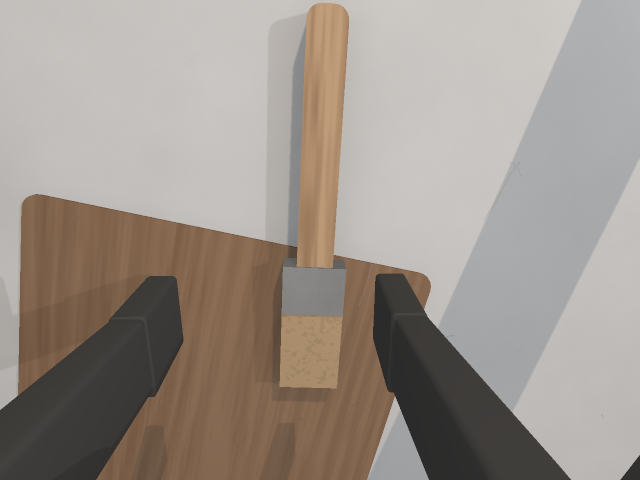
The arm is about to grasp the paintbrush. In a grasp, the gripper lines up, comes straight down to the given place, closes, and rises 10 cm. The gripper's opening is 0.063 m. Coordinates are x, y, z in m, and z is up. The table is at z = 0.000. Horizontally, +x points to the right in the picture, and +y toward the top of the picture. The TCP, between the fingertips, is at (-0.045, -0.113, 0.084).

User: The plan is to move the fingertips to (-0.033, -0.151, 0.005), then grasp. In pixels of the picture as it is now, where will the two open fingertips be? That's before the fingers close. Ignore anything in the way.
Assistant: (252, 304) and (371, 302)

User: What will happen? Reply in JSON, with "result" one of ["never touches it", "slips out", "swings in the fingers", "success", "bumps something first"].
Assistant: {"result": "success"}
